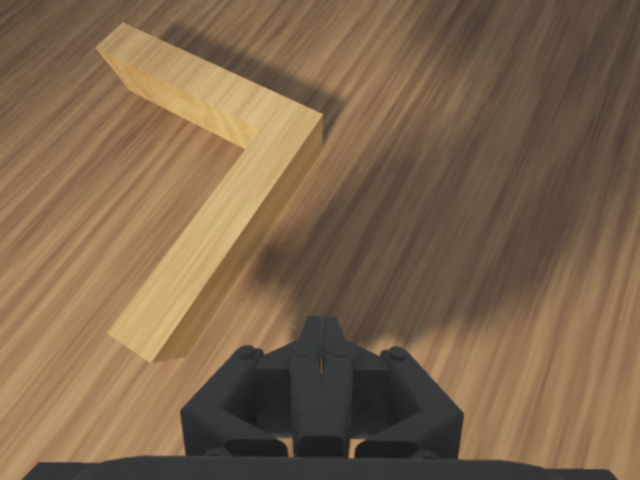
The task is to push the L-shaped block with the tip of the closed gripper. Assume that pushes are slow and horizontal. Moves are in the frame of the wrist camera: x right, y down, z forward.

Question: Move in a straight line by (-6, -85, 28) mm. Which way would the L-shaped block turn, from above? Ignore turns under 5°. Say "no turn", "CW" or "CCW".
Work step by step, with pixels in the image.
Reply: The push goes from (321, 344) to (307, 136).
In the image, it goes mostly up.
The center of mass is at (218, 158).
The push's line passes right of the center of mass.
Pushing up, right of the center of mass, turns it counterclockwise.
Answer: CCW
